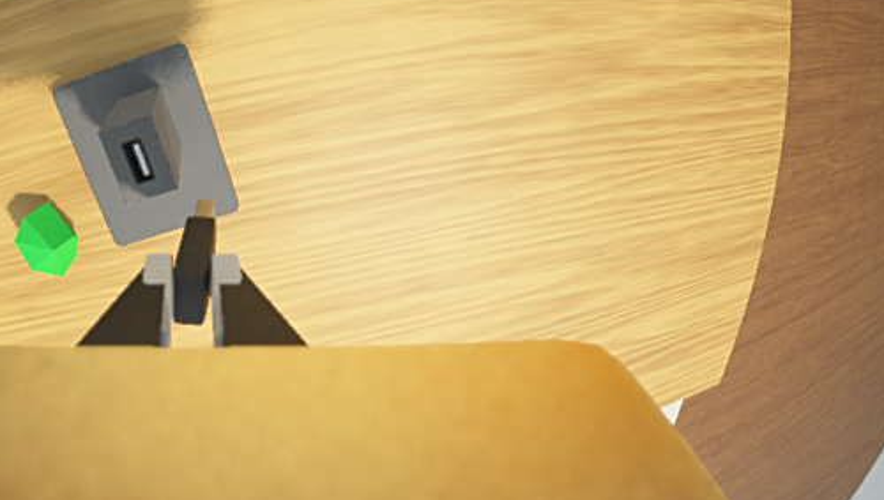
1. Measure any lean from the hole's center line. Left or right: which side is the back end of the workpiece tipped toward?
Left

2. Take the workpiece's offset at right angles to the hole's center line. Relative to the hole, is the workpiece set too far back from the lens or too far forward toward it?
Too far back from the lens, 11 mm.

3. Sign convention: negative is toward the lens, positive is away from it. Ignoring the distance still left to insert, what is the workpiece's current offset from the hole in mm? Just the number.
11

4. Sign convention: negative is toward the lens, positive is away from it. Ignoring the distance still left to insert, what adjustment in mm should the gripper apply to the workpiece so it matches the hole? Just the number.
-11

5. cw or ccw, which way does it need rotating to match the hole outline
ccw

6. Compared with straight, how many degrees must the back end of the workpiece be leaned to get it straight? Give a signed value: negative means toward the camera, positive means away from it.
-4.3°

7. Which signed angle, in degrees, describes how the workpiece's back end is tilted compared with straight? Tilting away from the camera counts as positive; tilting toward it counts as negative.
+4.3°

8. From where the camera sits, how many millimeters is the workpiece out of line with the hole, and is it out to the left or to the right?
20 mm, to the right

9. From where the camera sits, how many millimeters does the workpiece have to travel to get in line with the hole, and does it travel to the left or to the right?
20 mm, to the left

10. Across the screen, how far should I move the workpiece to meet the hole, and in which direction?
20 mm to the left
